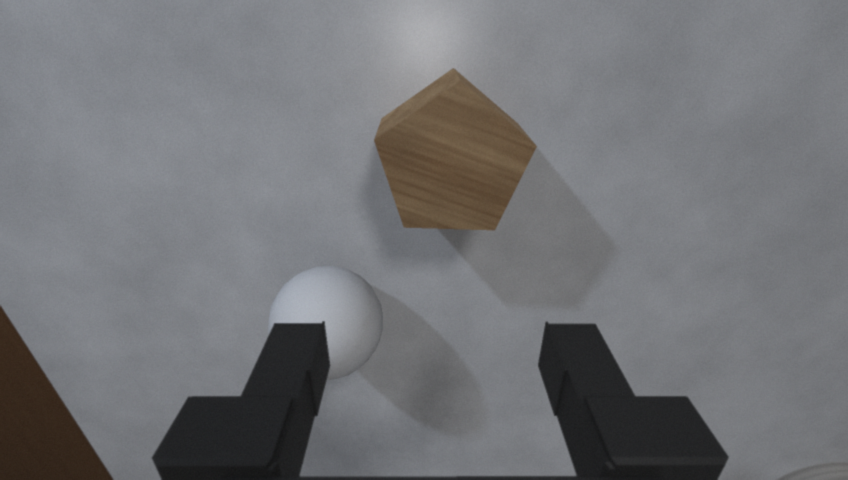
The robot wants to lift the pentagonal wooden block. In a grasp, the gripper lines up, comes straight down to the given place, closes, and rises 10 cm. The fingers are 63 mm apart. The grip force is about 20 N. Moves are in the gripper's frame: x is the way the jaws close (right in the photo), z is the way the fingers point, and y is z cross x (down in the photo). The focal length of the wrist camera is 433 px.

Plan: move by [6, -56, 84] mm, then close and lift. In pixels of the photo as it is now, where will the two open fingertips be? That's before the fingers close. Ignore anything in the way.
[369, 94] and [525, 95]

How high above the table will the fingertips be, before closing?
15 mm

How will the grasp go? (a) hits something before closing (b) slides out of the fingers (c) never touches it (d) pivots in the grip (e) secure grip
b

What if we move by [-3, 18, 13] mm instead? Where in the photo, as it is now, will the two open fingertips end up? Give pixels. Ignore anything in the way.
[329, 357] and [514, 357]

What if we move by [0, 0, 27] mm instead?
[342, 291] and [522, 291]

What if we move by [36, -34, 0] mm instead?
[454, 242] and [697, 242]

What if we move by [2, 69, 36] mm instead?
[362, 406] and [504, 406]

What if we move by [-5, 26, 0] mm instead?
[320, 404] and [515, 404]

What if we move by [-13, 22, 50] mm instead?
[324, 300] and [473, 301]

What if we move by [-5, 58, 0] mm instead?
[330, 468] and [506, 468]

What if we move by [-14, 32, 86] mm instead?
[339, 274] and [464, 274]
